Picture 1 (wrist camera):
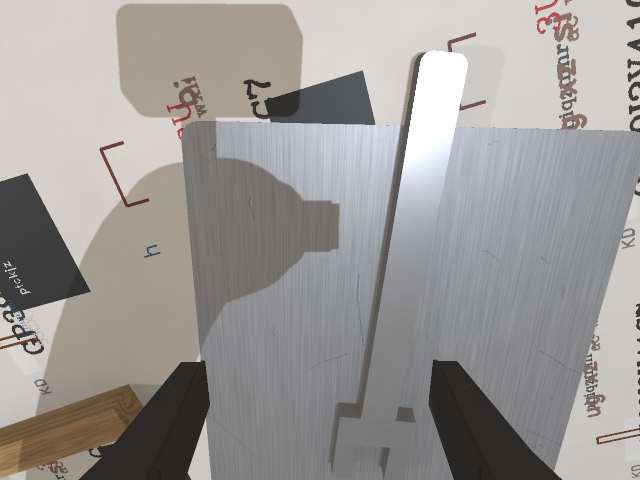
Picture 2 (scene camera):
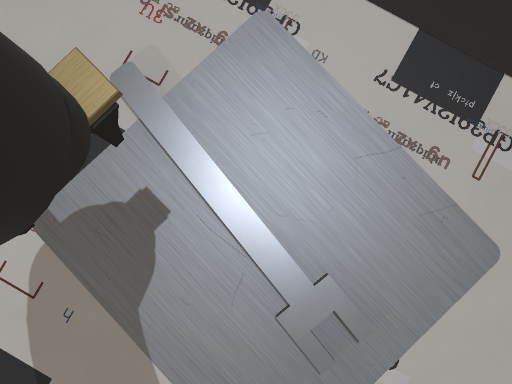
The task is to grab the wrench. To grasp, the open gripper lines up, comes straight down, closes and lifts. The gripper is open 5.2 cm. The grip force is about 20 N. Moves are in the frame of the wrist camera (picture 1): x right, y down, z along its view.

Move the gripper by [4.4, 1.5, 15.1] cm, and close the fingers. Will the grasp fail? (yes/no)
no

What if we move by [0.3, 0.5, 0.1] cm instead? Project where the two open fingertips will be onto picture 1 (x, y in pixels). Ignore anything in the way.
[219, 403] and [440, 402]

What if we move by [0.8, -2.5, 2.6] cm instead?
[258, 268] and [435, 268]

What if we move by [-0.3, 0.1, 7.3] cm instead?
[247, 324] and [376, 323]

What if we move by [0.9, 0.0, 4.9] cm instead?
[270, 335] and [419, 335]
